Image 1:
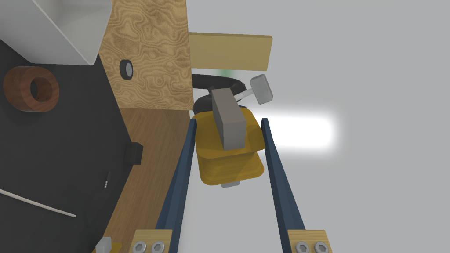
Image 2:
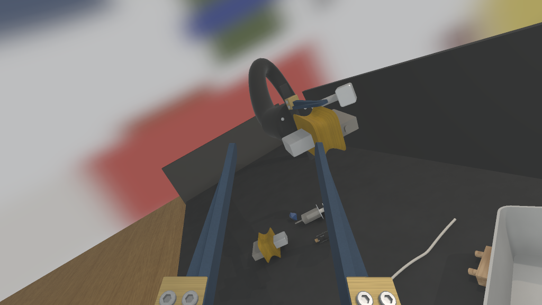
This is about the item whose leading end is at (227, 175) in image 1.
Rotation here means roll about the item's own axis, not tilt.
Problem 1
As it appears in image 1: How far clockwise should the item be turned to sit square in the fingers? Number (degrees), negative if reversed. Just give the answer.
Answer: 13

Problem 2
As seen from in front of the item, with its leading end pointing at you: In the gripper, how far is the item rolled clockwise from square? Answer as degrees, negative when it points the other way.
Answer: 13

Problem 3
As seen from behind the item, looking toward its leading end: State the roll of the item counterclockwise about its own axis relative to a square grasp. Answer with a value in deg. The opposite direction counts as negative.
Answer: 13

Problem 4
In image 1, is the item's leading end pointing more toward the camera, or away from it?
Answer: Away
